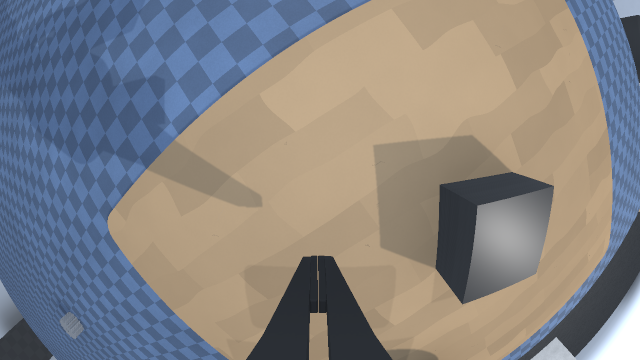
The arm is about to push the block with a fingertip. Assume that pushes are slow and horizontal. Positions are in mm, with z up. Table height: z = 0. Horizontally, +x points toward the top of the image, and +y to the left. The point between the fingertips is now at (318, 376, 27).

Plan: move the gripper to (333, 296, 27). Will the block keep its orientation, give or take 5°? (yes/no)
no

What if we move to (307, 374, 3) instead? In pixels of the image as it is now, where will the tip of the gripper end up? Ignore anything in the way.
(321, 255)

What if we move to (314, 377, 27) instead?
(314, 271)

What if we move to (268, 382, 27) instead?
(304, 346)

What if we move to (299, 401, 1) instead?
(267, 264)

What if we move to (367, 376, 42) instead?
(317, 122)
